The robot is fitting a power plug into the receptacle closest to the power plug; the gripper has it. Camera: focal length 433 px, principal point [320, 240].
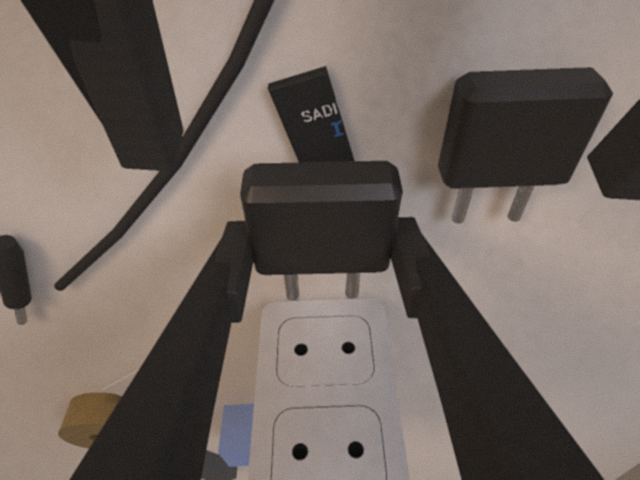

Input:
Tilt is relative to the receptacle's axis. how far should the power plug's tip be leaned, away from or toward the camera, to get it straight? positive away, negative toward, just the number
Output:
-2°
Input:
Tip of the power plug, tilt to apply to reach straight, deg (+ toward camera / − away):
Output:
2°
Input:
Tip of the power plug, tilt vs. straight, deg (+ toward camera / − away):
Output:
-2°
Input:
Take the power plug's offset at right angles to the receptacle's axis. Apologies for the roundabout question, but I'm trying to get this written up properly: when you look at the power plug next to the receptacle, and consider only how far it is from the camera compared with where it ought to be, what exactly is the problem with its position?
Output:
It's too close to the camera
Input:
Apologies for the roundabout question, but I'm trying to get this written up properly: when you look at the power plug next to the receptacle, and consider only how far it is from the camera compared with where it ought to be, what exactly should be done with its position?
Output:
Move it farther from the camera
